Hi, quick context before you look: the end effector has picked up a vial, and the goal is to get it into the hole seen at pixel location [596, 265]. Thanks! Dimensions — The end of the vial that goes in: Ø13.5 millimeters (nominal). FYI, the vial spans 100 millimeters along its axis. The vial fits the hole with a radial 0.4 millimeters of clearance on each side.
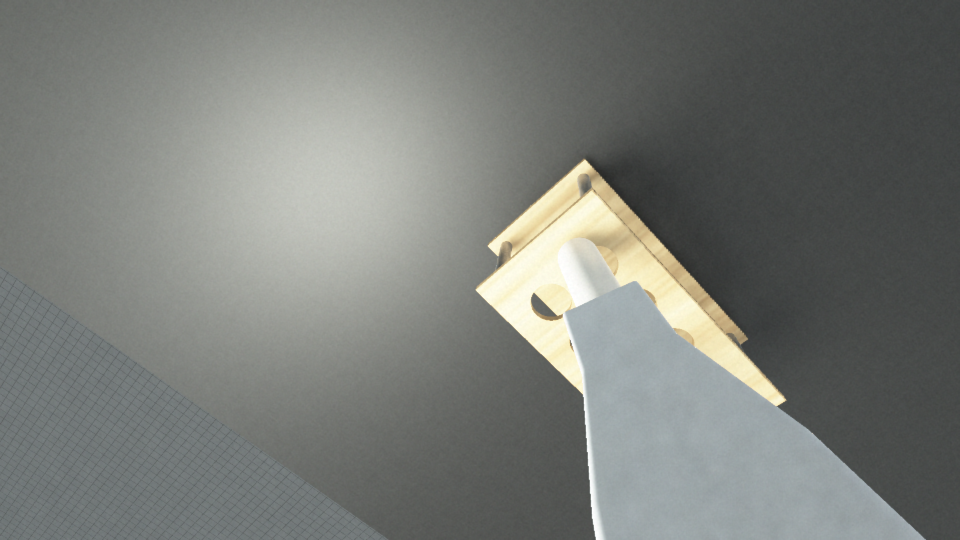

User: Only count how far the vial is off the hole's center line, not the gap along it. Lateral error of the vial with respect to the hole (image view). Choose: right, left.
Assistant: Left
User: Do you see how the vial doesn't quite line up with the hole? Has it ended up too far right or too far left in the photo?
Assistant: It's ended up too far left.
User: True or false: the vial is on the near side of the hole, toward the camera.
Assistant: True
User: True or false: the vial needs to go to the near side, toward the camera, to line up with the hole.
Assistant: False
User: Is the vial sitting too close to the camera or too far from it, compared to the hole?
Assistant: Too close
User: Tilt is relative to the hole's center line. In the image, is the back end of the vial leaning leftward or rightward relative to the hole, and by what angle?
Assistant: Rightward, 7°
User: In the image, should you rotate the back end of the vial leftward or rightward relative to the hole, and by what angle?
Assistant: Leftward, 7°
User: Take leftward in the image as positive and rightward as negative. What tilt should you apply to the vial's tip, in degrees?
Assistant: -7°
